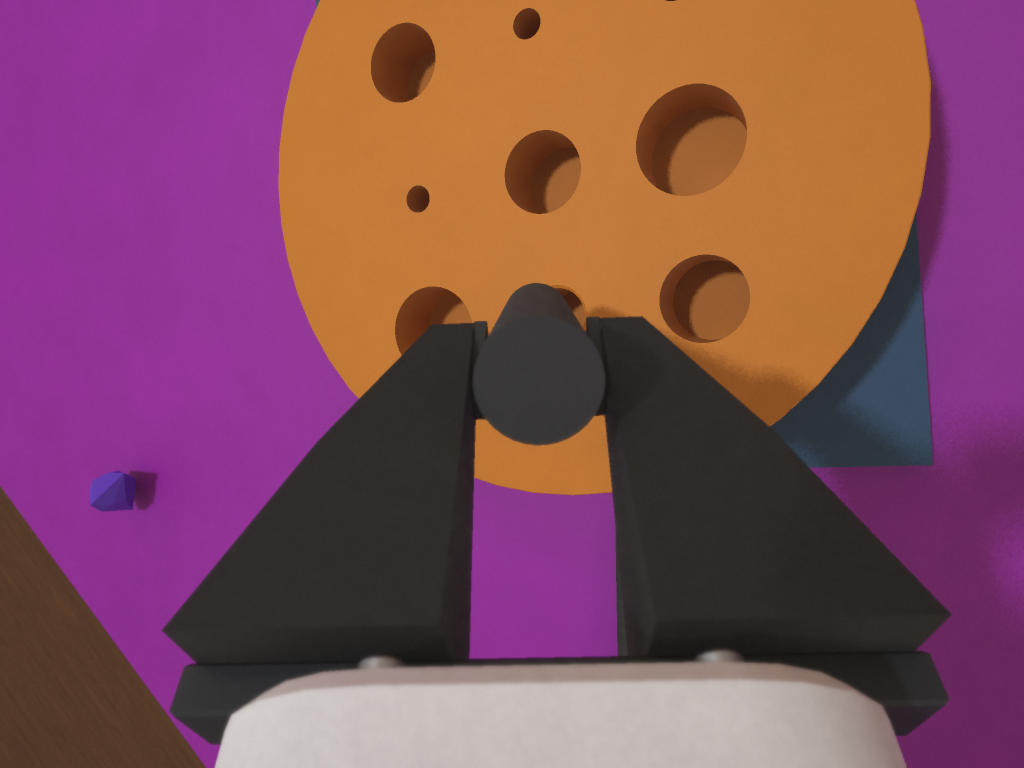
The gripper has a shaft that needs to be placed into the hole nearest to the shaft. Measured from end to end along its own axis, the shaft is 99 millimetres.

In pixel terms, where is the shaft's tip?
(536, 315)

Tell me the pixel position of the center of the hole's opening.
(556, 316)

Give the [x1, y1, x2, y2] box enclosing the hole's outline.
[529, 287, 584, 345]

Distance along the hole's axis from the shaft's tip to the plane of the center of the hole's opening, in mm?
36.2 mm

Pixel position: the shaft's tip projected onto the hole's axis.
(515, 317)

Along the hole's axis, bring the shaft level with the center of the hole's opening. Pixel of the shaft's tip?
(574, 314)

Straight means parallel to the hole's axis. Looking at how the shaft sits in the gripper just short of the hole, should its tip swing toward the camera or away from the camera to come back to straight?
Its tip should swing 21° toward the camera.

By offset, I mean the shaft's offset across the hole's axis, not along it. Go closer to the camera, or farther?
Farther.

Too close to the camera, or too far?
Too close.
